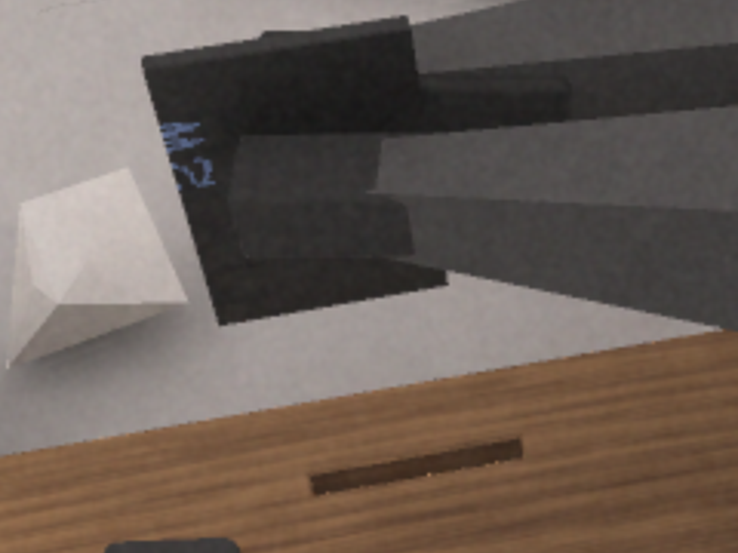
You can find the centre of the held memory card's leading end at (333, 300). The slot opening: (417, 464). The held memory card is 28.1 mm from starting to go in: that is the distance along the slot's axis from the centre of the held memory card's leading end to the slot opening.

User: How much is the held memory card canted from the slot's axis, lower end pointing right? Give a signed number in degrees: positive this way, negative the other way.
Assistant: 0

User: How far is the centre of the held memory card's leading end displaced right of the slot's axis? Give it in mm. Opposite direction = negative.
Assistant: -5.4

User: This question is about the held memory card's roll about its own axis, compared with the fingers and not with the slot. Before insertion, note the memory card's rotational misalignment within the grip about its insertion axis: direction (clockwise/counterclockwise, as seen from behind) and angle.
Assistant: Counterclockwise, 14°

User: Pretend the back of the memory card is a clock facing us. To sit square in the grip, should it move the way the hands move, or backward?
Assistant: It should move the way the hands move, 14°.

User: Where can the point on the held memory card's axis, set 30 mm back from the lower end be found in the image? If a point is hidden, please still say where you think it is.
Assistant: (280, 60)

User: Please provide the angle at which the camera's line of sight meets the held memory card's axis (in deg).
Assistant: 46 degrees

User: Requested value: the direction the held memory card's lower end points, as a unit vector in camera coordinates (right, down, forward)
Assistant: [0.00, 0.57, 0.82]

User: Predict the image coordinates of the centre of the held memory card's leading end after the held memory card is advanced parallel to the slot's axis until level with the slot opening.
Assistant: (371, 473)

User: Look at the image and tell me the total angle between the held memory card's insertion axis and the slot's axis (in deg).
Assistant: 0 degrees
